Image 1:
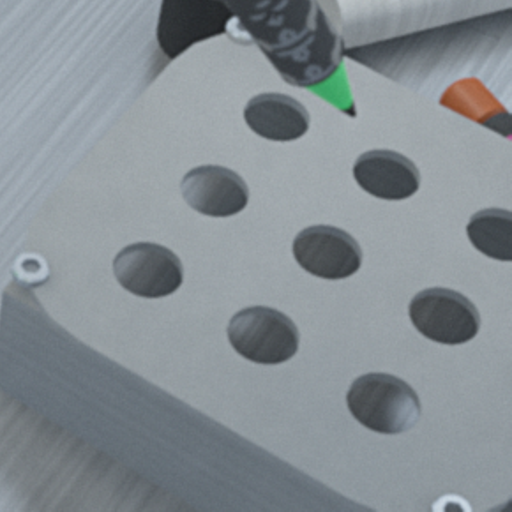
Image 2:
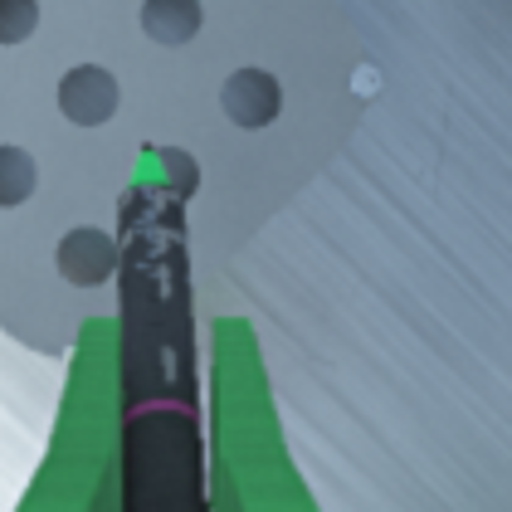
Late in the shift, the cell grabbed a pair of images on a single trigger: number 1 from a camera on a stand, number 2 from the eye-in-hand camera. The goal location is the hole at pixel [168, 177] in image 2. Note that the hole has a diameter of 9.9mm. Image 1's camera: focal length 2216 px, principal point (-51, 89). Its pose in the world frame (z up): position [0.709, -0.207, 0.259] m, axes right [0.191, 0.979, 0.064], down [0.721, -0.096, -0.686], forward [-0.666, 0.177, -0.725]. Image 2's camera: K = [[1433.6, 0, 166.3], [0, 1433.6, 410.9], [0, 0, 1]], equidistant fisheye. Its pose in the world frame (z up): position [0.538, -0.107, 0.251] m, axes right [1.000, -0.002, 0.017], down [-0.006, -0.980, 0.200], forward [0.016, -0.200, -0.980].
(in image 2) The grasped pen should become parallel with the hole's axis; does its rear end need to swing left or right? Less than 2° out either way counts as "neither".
neither
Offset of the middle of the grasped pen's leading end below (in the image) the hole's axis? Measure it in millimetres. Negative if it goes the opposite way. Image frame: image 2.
-5.8
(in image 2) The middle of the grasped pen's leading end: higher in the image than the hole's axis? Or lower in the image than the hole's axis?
Higher
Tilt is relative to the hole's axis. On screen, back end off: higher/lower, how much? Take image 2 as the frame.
Lower, 34°
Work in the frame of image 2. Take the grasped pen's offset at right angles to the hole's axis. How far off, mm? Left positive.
3.5 mm
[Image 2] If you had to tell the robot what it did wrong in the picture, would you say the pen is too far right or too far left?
I'd say it's too far left.
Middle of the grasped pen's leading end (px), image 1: (353, 114)
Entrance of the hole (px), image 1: (263, 334)
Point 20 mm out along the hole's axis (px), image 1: (289, 240)
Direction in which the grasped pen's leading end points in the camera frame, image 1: [0.49, 0.50, 0.72]
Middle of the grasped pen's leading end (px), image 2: (147, 144)
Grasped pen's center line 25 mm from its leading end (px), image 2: (153, 265)
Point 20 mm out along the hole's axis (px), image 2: (171, 182)
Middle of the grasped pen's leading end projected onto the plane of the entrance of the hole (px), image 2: (146, 140)
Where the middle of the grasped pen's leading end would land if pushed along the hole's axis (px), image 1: (297, 309)
